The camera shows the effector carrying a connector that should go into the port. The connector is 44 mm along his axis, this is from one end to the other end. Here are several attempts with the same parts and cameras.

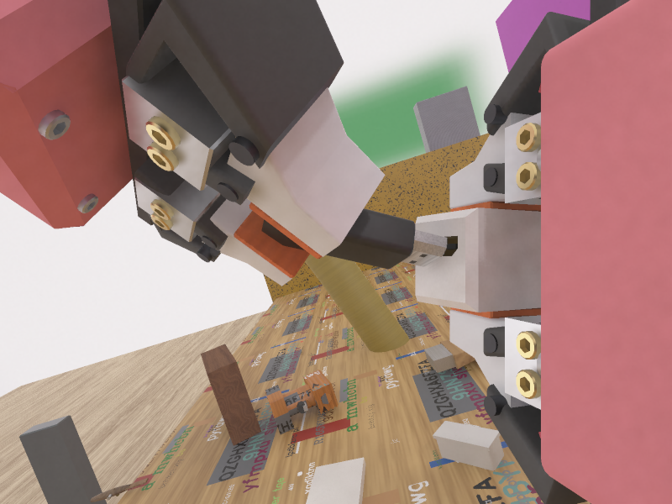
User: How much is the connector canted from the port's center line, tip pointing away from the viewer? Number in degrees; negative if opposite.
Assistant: -12

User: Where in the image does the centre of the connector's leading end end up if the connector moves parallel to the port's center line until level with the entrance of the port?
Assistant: (439, 254)

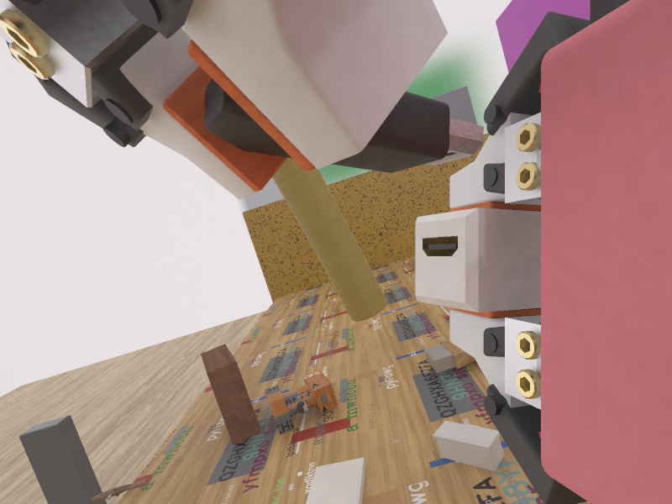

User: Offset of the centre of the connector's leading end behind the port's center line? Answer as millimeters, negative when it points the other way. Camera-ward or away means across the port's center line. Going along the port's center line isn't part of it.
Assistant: -22.3

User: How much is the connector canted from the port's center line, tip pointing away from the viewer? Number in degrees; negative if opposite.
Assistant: 7

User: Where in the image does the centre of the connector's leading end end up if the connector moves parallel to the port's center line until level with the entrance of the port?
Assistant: (517, 157)

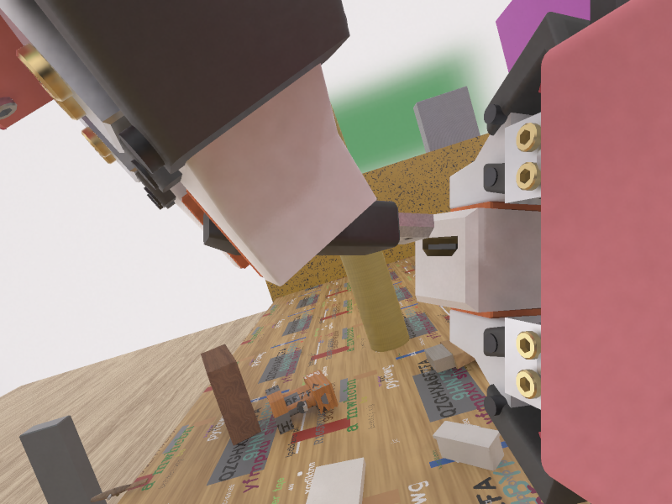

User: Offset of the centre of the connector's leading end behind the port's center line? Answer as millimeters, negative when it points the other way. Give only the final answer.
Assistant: -10.9

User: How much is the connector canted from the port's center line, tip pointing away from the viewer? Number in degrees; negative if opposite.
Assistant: 0

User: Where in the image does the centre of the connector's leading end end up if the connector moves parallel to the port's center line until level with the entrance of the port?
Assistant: (468, 232)

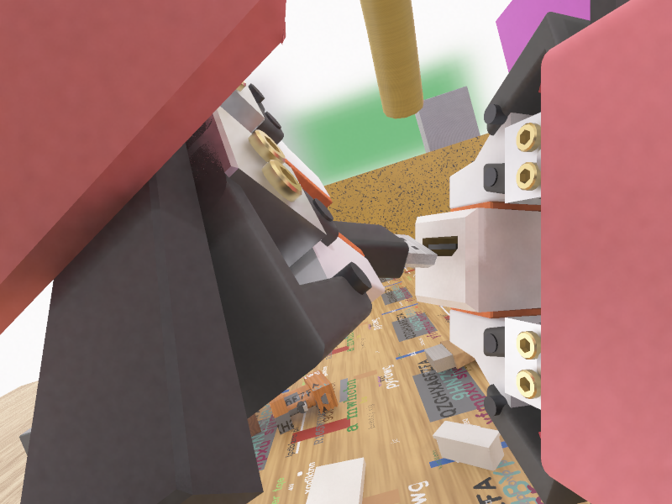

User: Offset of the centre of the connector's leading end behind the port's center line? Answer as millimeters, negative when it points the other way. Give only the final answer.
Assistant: 1.3

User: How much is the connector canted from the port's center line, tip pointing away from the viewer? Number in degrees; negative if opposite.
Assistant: 0

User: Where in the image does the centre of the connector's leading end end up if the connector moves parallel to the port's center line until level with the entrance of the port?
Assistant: (435, 252)

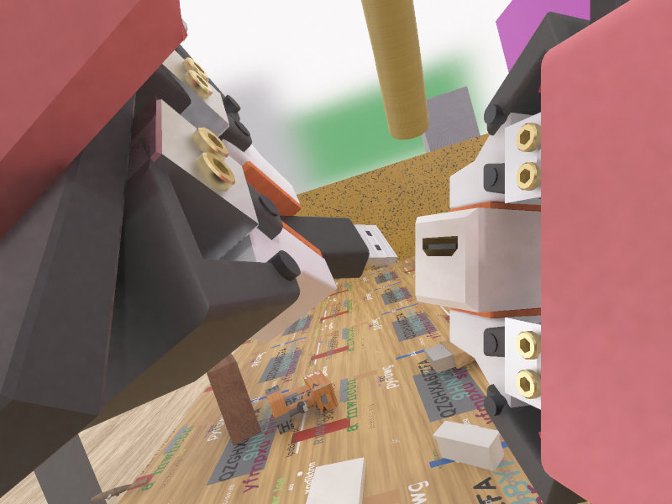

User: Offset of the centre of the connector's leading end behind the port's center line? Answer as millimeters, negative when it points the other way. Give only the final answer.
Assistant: 8.6

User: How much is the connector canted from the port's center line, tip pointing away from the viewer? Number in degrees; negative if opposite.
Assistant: 1

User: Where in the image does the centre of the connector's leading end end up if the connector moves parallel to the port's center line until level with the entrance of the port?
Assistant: (419, 247)

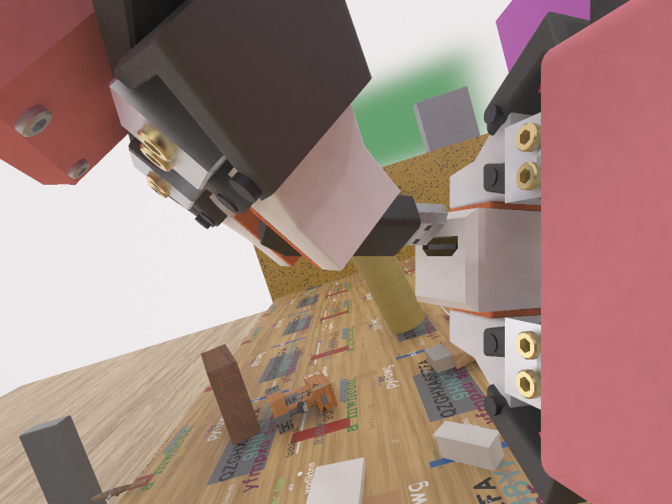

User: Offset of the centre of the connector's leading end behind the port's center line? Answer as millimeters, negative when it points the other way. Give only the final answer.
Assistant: 0.0

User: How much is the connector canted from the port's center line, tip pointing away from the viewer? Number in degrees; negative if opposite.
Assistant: -2

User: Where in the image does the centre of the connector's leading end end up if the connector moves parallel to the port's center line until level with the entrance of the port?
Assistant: (439, 228)

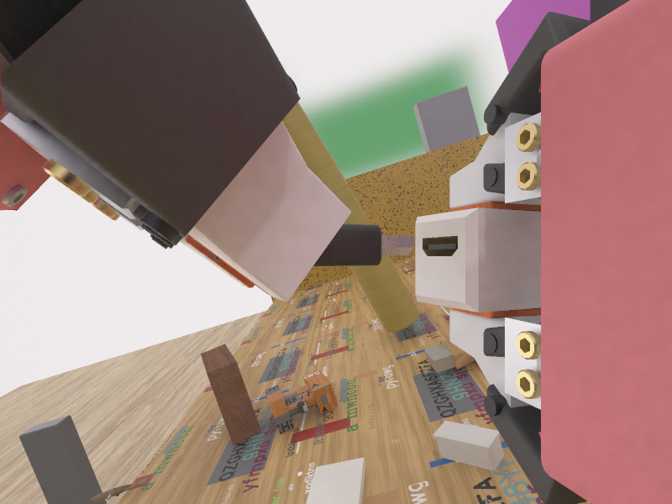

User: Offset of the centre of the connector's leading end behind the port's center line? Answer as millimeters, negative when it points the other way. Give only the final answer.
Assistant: 0.0

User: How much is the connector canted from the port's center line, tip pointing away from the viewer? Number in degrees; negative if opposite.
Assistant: 0

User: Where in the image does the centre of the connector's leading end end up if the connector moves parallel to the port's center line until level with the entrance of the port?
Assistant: (439, 246)

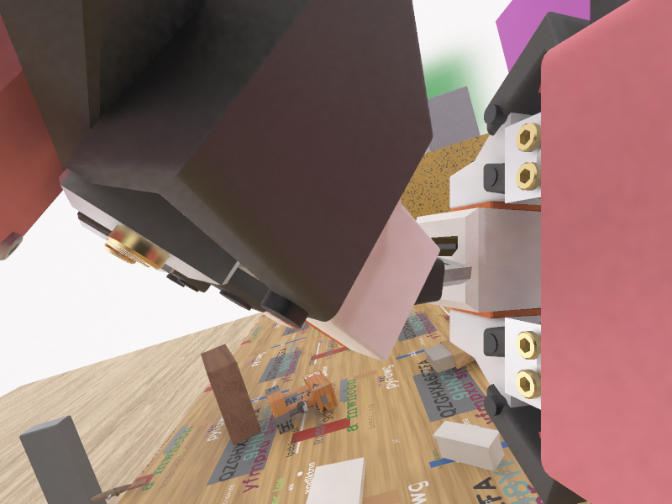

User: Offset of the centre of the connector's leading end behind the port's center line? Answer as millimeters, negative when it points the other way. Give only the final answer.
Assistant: -10.6

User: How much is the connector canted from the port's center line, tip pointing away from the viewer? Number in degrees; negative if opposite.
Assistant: 7

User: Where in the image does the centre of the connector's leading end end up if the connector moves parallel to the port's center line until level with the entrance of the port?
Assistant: (467, 268)
